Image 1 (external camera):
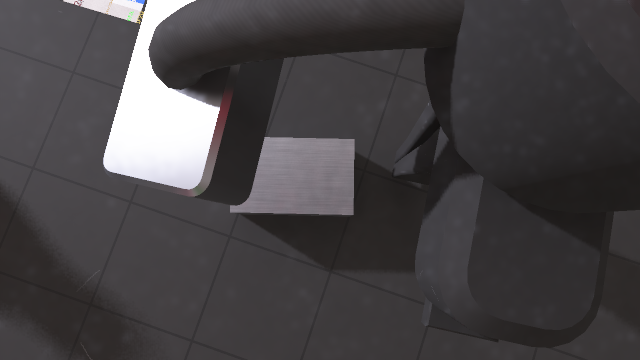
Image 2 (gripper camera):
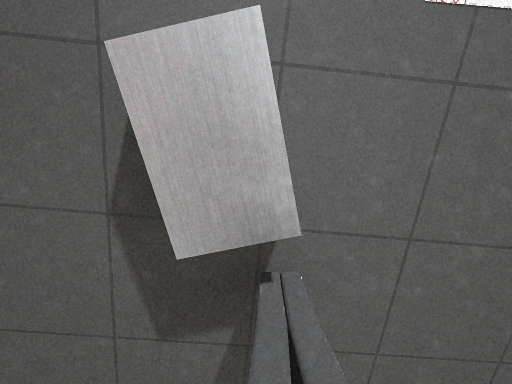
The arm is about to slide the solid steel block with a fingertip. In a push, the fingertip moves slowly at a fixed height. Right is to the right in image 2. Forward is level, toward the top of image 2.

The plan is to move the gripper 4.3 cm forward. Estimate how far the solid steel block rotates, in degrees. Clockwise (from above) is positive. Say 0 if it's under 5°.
-15
